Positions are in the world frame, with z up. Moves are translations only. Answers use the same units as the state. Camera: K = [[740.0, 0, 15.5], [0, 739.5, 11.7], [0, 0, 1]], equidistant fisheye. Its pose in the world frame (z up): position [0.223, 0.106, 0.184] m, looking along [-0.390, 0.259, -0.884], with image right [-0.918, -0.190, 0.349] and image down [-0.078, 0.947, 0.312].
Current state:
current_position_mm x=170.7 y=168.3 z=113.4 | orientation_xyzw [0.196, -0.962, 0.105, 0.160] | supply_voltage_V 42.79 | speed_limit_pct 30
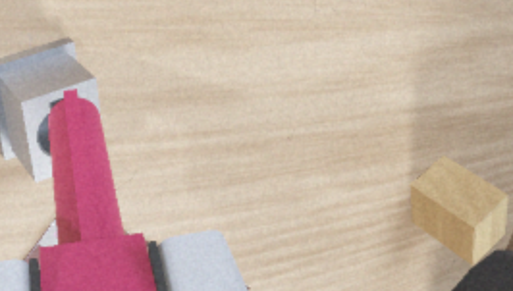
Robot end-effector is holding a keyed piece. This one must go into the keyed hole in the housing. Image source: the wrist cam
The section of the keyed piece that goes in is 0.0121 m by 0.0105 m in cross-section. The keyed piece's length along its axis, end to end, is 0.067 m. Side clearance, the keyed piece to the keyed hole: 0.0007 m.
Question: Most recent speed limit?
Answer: 30%

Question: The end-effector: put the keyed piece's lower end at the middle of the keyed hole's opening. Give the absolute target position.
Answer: x=168.6 y=173.9 z=107.4
